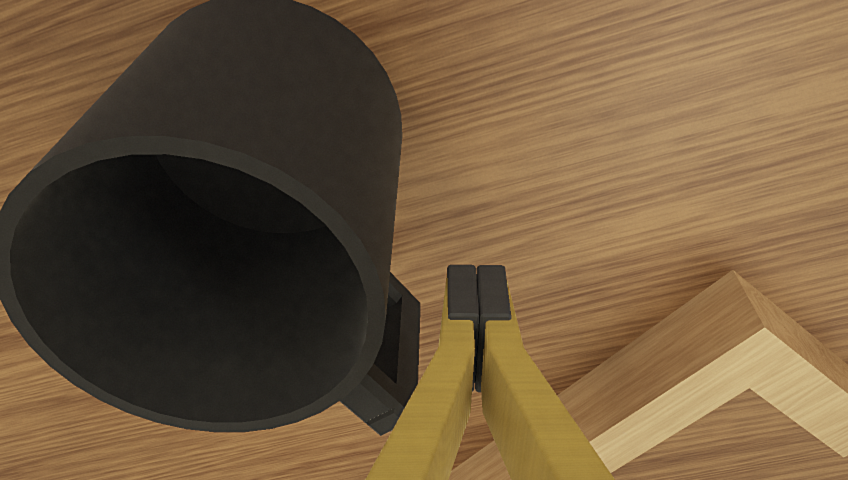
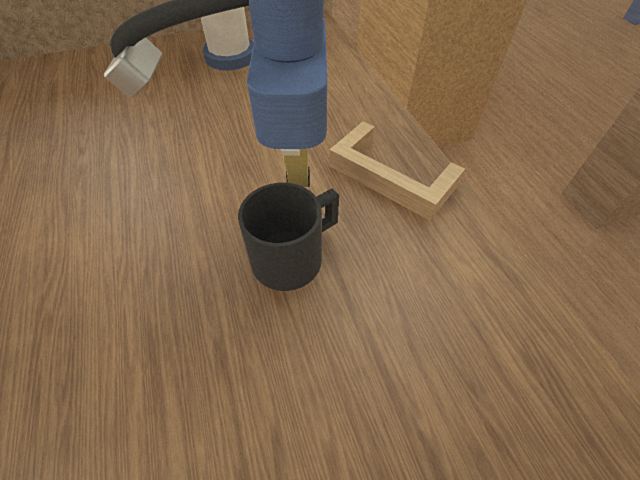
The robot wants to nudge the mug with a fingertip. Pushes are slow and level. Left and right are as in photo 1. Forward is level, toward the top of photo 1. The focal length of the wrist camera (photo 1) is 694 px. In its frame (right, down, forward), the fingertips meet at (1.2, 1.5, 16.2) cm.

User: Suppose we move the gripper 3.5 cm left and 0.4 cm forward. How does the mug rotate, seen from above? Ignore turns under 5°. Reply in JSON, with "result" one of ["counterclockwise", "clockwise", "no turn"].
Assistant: {"result": "no turn"}
